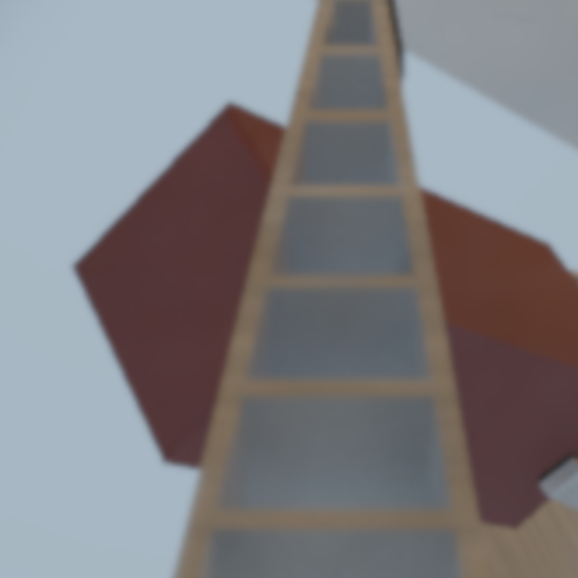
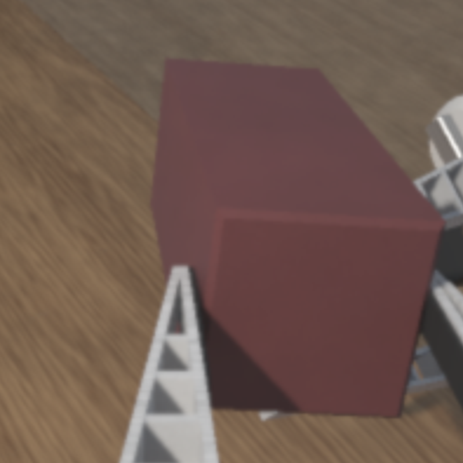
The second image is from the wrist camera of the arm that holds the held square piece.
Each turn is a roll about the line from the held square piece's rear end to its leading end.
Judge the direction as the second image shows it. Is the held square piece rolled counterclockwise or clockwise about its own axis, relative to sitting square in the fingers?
clockwise
